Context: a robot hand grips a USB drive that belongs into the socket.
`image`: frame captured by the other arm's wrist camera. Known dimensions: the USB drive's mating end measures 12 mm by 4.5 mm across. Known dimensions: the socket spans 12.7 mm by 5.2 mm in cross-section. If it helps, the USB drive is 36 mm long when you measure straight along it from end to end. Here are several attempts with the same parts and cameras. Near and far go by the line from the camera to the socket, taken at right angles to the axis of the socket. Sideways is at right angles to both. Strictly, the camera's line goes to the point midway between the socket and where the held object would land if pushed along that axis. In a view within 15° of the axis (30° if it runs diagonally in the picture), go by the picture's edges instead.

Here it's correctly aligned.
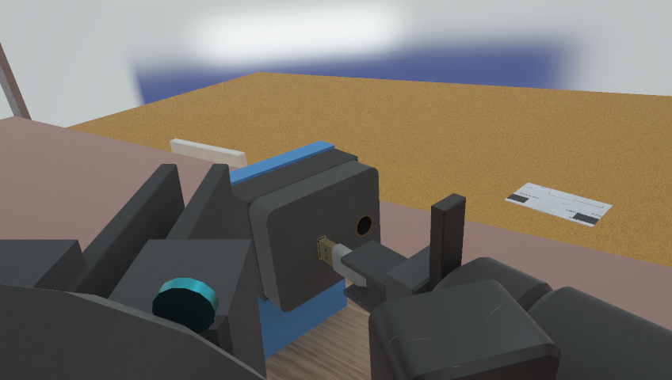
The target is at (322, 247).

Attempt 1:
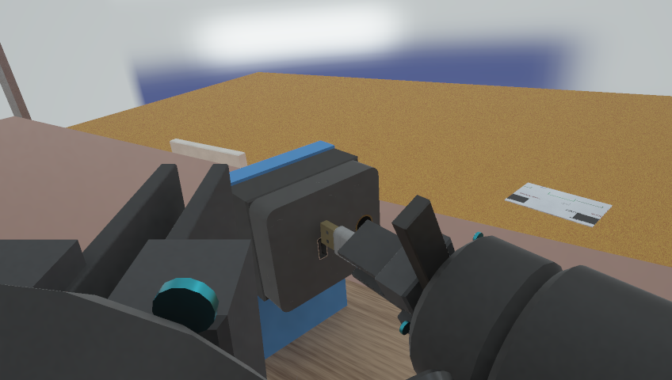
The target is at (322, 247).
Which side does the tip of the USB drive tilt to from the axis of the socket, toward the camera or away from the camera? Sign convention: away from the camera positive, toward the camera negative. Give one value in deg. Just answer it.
0.0
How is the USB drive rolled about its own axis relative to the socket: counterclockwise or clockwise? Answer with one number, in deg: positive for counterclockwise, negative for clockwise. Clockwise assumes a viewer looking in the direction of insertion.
-1.9
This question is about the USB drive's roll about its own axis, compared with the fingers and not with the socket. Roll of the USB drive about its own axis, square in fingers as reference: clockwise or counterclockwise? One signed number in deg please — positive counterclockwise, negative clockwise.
-26.2
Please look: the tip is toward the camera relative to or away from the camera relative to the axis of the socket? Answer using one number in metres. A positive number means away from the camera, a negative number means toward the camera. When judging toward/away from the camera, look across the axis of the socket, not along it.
-0.009
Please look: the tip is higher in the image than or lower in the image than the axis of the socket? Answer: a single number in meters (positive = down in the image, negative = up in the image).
-0.008
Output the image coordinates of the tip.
(323, 231)

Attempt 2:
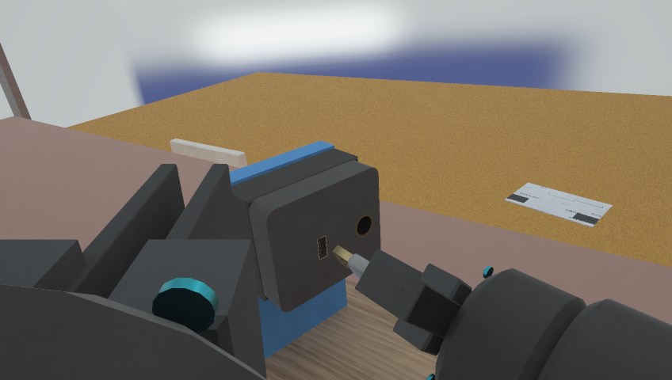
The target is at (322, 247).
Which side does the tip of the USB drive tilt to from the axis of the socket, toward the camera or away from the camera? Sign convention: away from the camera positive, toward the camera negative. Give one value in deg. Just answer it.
-5.2
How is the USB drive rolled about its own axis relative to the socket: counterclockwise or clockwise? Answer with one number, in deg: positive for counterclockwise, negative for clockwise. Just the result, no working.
+26.6
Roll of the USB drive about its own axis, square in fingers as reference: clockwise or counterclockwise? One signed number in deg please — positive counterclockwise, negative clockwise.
-16.7
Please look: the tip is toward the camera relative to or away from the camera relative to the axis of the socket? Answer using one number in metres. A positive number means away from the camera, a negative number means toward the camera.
+0.001
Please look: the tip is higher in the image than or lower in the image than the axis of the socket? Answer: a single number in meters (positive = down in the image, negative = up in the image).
-0.002
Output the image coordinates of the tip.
(338, 253)

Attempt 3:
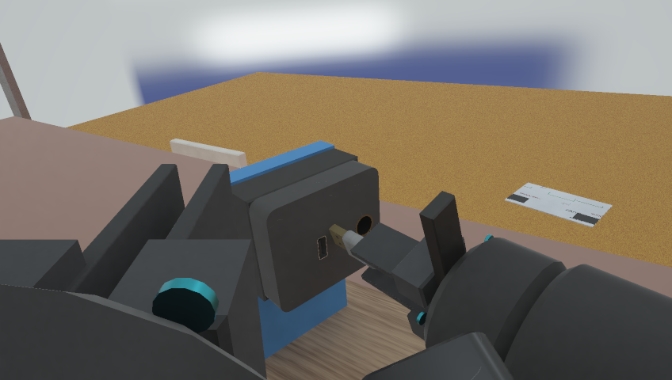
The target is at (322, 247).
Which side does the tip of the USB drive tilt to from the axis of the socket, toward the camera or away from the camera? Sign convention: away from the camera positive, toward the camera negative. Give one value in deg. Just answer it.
-0.5
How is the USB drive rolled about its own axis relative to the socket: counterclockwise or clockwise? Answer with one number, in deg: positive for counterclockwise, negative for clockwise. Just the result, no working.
+18.1
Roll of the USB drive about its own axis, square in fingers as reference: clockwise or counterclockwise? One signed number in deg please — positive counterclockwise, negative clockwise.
0.0
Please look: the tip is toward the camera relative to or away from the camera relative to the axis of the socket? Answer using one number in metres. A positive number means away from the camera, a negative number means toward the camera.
+0.002
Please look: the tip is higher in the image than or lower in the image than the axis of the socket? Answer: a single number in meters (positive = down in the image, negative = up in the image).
-0.010
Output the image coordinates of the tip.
(334, 233)

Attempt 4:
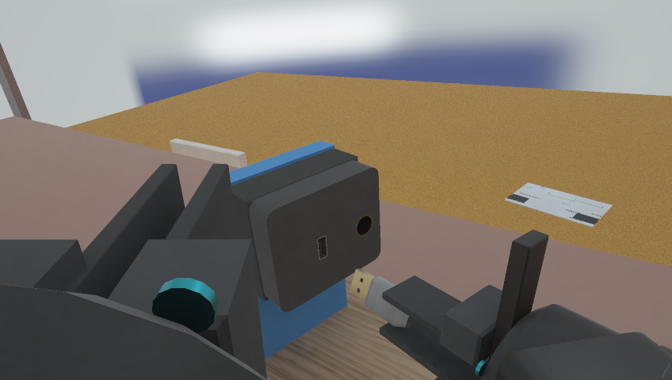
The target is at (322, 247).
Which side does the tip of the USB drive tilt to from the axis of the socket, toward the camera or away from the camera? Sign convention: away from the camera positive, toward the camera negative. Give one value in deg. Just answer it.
0.0
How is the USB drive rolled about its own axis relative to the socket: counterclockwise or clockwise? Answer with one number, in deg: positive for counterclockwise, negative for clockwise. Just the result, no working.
-27.1
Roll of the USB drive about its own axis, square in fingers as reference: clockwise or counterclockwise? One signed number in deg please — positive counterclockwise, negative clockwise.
-19.8
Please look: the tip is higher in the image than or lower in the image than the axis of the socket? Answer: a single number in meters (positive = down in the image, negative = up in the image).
+0.005
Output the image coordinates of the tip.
(355, 279)

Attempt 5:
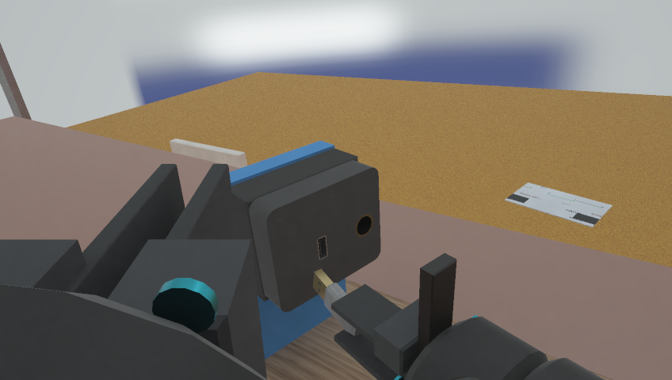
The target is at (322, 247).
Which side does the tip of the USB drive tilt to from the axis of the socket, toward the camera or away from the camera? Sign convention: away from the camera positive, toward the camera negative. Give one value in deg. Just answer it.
-8.6
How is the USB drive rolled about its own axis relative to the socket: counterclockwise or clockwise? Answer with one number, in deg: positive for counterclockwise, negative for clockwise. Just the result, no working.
-1.0
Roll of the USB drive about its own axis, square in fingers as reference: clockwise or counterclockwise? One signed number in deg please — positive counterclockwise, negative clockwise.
-0.5
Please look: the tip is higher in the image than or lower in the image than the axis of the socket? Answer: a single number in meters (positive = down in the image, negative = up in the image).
+0.015
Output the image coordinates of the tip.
(316, 277)

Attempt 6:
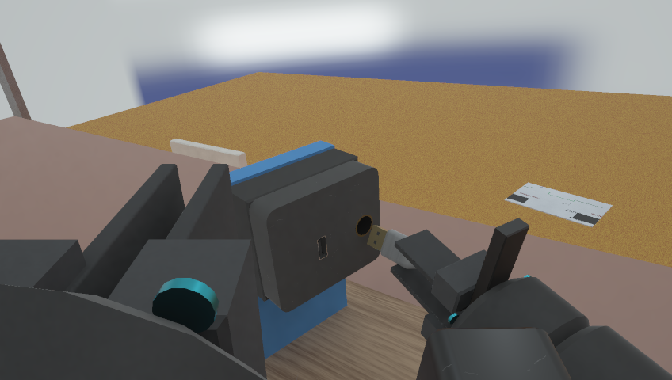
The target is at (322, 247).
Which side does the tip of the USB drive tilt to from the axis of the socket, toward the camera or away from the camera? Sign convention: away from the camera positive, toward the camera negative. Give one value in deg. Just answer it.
+0.7
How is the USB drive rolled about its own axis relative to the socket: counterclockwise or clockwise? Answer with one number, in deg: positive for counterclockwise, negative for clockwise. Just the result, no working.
-28.9
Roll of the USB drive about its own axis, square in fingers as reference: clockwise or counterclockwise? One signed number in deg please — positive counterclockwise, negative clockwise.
-29.9
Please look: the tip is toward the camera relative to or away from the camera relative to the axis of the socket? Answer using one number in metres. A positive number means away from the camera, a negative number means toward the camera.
+0.027
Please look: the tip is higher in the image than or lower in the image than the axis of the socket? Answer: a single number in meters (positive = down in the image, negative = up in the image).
-0.020
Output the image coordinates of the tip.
(372, 234)

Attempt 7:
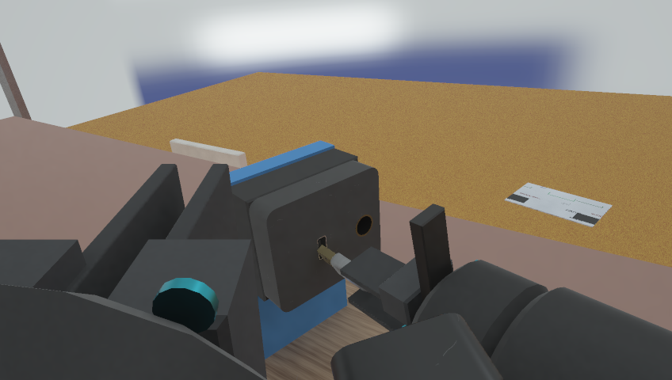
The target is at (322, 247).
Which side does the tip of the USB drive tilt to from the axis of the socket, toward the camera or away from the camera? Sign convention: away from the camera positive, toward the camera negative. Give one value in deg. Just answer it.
-3.9
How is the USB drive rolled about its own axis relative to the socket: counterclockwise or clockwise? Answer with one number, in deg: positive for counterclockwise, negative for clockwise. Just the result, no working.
+28.1
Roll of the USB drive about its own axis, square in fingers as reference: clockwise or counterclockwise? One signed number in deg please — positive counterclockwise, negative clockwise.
+19.9
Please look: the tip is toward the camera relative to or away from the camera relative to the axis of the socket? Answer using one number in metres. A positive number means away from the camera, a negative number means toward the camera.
+0.002
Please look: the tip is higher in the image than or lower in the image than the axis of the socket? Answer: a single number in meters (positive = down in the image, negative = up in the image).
+0.002
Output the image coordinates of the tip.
(323, 253)
